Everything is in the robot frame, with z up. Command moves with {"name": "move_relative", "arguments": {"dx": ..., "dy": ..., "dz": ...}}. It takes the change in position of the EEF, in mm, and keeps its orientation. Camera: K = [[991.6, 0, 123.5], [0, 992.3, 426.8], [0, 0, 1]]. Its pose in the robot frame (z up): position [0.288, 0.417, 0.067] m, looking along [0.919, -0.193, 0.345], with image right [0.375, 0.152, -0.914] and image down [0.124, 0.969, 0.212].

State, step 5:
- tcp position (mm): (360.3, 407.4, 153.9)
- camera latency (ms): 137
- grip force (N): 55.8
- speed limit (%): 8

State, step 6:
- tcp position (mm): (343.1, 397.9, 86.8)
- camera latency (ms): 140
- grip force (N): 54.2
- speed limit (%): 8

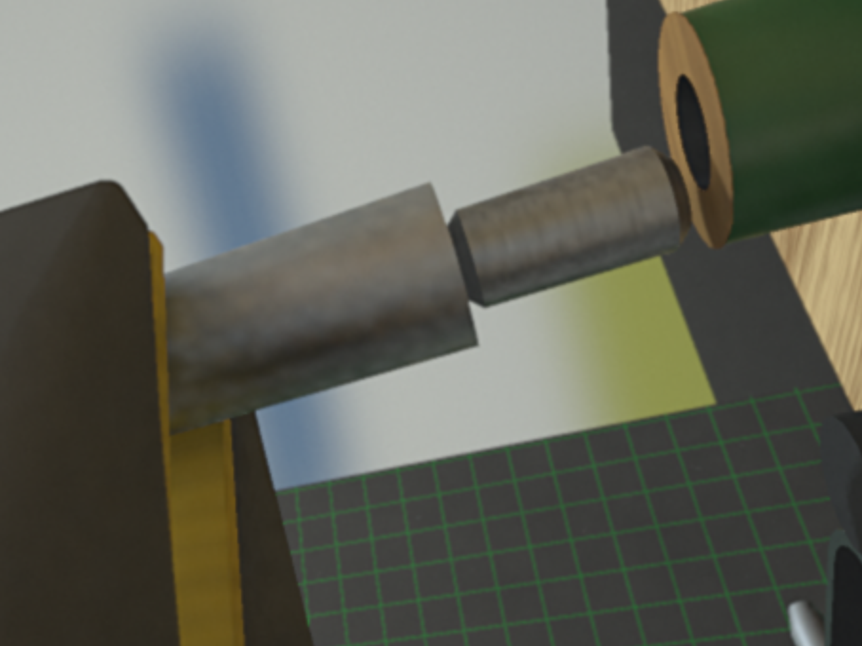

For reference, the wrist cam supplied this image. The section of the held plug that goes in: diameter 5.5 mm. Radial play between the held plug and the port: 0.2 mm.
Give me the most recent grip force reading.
54.2 N
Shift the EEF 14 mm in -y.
{"name": "move_relative", "arguments": {"dx": 0.0, "dy": -14.0, "dz": 0.0}}
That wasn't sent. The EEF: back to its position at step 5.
{"name": "move_relative", "arguments": {"dx": 17.2, "dy": 9.5, "dz": 67.1}}
